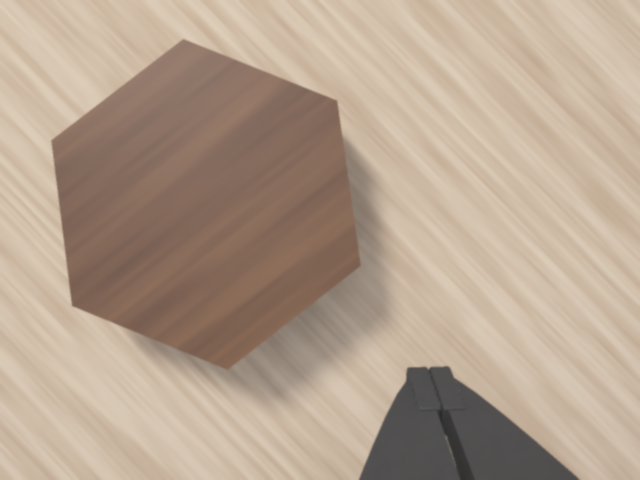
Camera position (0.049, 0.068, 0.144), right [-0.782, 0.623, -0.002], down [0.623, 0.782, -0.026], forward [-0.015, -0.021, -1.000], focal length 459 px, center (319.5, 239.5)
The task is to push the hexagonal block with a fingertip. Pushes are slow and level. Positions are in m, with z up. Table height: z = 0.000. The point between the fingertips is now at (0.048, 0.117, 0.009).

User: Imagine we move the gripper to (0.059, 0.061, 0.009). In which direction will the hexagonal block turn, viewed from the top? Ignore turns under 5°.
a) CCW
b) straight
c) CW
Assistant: b

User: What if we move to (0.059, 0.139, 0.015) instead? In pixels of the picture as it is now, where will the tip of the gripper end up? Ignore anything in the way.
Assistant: (451, 473)
